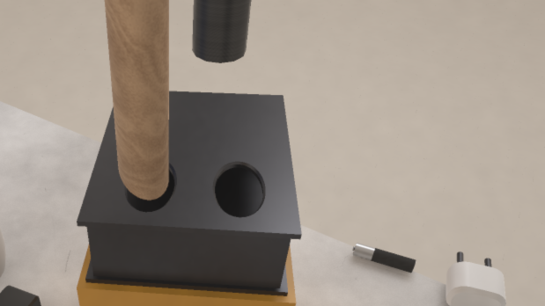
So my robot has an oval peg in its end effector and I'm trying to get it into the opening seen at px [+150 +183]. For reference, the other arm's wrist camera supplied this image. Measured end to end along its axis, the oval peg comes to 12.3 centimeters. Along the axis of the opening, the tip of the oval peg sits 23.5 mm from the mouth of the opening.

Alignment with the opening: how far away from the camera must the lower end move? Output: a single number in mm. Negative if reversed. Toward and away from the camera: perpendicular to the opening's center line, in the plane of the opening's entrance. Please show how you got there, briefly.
Lower end at (143, 169), opening at (150, 183)
Gap along the axis ≈ 23.5 mm
Pushed straight in, it lands at (144, 214)
Its miss has a component of 31.3 px nearer to the camera
Scale that way ≈ 1.41 px/mm
Offset = 31.3 / 1.41 = 22.2 mm
Final answer: 22.2
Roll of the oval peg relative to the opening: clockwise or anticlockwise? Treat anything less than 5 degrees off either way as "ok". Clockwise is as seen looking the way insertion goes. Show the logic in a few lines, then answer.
Across its lower end, its midline runs from (119, 173) to (166, 166)
Matched to the opening, that would run from (119, 168) to (166, 171)
So it's rolled about 17° anticlockwise
Final answer: Anticlockwise
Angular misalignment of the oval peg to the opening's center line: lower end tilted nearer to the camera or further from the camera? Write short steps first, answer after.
If it were straight, the oval peg would be seen about 54° from end-on
It's seen about 52° from end-on
Its back end leans 54 - 52 = 2° nearer to the camera, so its lower end points further from the camera
Final answer: Further
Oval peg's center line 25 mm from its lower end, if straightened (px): (141, 114)
